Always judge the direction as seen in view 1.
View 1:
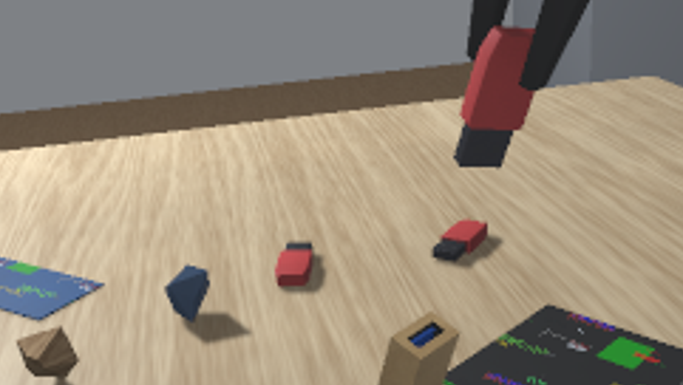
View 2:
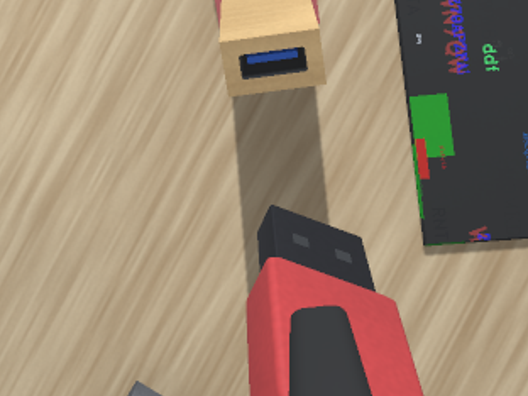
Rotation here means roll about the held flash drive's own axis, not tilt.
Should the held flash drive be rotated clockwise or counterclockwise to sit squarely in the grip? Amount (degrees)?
31 degrees counterclockwise
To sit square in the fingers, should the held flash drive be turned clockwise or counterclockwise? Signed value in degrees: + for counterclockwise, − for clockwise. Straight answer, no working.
31
